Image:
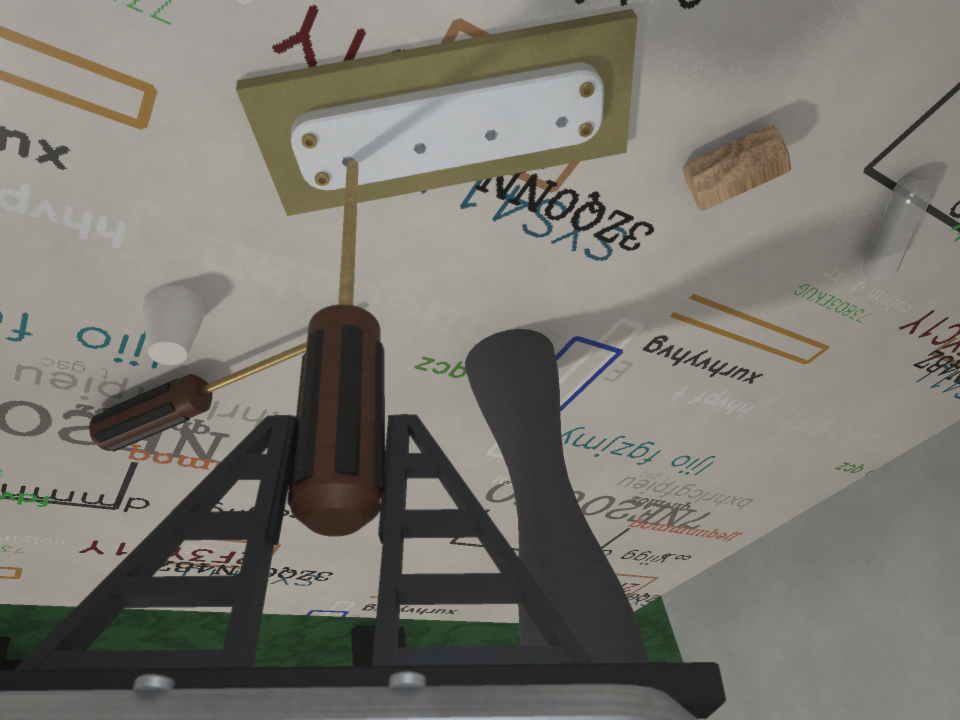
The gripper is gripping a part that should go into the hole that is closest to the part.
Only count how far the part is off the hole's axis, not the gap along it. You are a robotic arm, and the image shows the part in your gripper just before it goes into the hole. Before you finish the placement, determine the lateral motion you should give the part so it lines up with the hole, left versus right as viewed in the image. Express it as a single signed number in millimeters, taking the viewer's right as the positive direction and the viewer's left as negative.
-1.2 mm
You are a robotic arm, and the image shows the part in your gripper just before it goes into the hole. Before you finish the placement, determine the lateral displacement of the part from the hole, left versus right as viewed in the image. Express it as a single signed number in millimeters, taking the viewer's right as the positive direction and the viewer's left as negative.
+1.2 mm
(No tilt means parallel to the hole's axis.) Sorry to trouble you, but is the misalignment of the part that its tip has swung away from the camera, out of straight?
Yes
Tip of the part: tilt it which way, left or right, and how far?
4° to the left
